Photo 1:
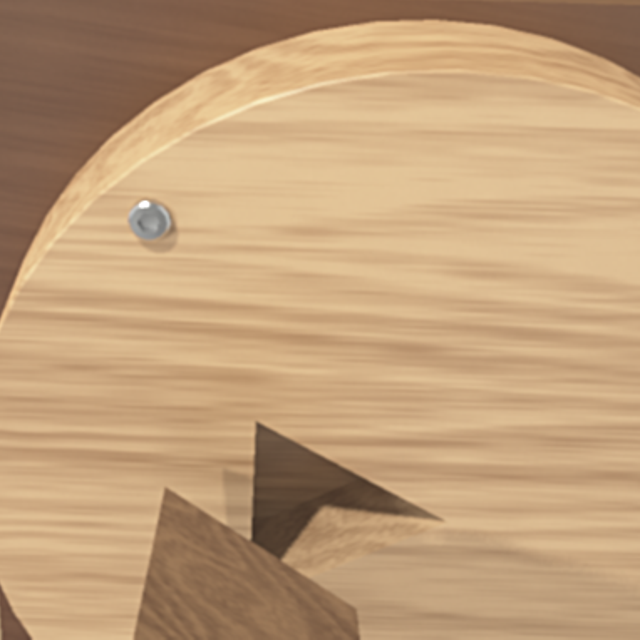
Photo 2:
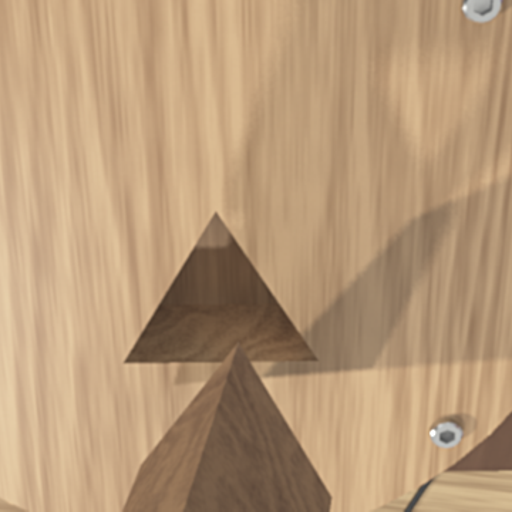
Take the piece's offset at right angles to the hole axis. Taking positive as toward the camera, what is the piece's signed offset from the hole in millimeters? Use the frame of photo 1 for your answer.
-2.2 mm
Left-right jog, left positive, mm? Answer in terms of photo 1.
-15.1 mm
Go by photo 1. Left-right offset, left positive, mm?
15.1 mm
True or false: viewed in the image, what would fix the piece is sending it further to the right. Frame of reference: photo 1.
True
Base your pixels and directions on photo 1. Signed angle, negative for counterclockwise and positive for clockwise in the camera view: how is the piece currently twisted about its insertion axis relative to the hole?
2°
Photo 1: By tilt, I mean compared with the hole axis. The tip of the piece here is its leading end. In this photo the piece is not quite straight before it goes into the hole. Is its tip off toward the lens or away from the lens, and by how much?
Away from the lens, 12°
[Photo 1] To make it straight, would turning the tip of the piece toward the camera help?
Yes
